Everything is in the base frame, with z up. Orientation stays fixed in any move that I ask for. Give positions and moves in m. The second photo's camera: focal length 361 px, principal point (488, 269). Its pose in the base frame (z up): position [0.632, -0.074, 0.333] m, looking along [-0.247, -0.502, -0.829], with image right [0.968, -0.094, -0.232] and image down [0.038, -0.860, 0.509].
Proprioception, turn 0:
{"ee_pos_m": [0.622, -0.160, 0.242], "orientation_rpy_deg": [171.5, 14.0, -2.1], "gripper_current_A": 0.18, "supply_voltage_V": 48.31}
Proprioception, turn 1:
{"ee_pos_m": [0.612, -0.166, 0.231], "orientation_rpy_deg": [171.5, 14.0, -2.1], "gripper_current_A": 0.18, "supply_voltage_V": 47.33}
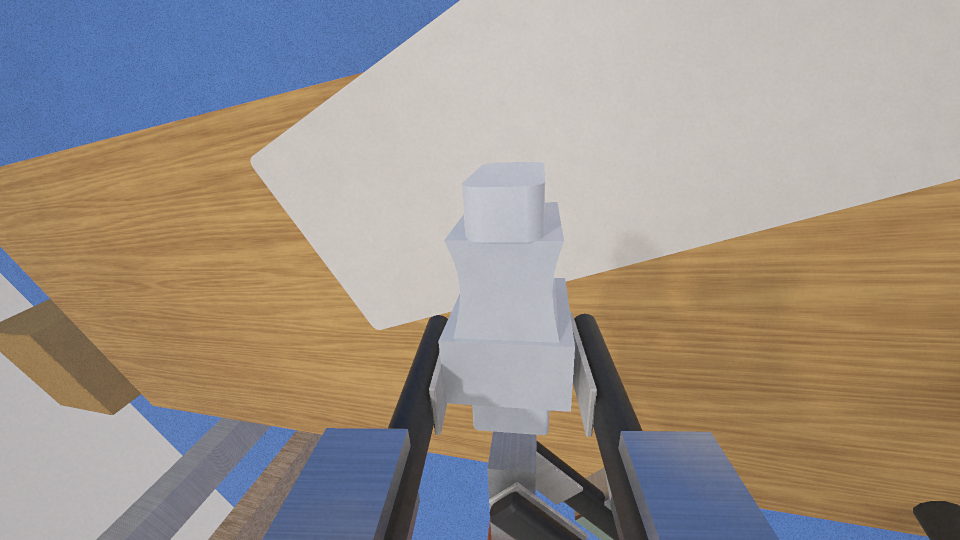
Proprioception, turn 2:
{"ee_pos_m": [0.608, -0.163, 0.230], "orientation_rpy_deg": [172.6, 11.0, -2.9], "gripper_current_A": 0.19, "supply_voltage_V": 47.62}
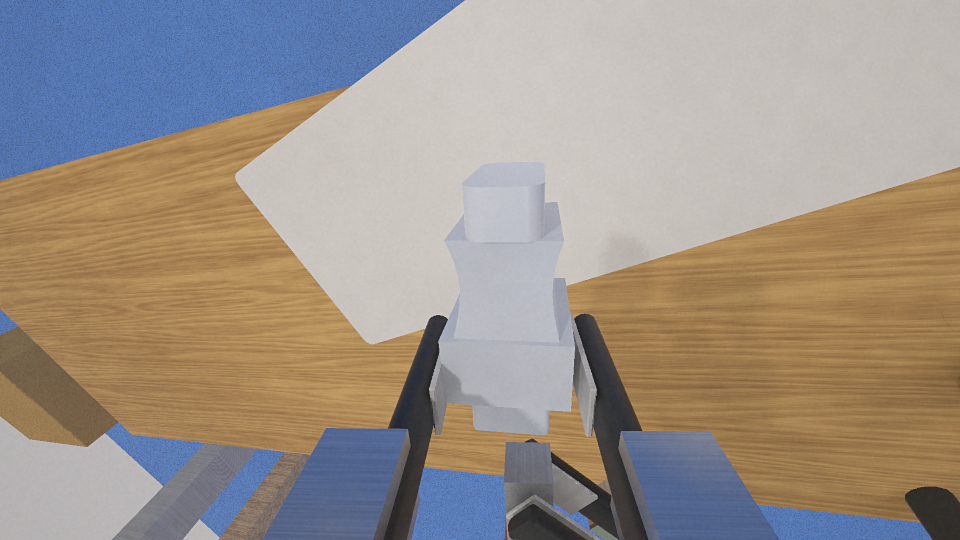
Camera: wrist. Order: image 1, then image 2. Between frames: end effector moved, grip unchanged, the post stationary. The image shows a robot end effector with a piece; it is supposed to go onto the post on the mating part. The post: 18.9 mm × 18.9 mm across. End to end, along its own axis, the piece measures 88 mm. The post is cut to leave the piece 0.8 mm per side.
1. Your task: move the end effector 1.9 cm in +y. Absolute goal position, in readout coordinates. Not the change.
[0.608, -0.144, 0.230]
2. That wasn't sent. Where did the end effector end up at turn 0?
[0.622, -0.160, 0.242]
